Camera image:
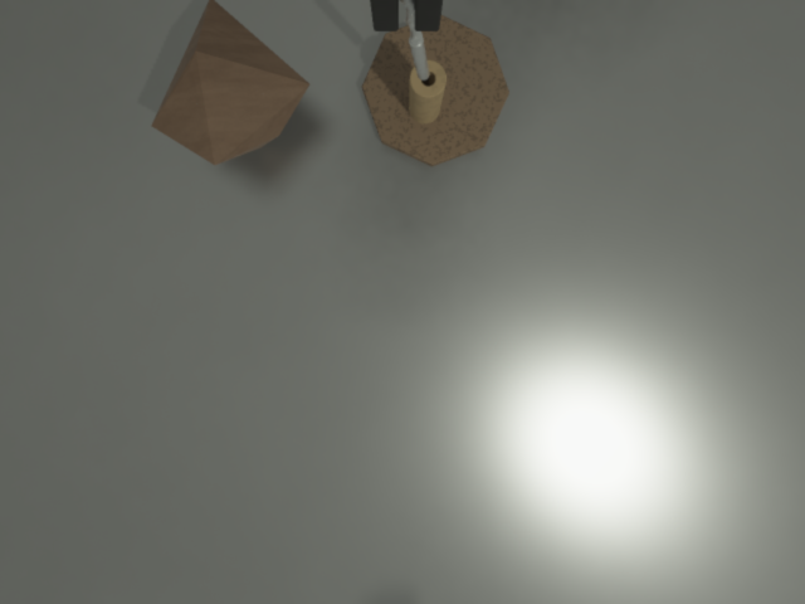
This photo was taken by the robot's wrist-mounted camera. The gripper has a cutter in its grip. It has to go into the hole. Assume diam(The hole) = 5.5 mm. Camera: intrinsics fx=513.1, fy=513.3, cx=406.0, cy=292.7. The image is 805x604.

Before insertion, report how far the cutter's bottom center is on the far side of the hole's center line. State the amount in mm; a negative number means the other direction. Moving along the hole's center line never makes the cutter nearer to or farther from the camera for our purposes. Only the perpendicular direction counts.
-2.3
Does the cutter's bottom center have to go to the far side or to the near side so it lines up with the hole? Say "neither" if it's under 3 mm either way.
neither
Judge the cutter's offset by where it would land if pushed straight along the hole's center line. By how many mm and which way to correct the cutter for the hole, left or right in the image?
1.9 mm right
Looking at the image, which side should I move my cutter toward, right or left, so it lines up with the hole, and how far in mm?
Right, 1.9 mm
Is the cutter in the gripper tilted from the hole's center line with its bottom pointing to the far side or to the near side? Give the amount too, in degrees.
near side, 2.3°
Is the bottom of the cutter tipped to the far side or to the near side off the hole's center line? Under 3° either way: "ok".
ok
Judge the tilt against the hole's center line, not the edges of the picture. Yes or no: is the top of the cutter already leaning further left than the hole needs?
yes
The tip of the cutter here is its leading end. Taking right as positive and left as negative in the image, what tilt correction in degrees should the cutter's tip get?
-7.5°
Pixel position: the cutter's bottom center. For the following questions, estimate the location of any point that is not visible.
[423, 74]
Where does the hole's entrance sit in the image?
[428, 78]
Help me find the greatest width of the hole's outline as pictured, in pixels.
15 px
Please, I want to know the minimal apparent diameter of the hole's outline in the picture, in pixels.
15 px
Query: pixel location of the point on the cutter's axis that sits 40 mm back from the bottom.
[410, 14]
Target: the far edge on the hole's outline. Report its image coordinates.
[429, 70]
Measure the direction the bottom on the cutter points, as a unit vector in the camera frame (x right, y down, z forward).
[0.12, 0.00, 0.99]
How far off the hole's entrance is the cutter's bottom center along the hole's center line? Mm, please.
9.7 mm
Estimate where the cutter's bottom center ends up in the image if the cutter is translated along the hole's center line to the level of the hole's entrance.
[422, 83]
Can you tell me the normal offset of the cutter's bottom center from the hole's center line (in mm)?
3.0 mm
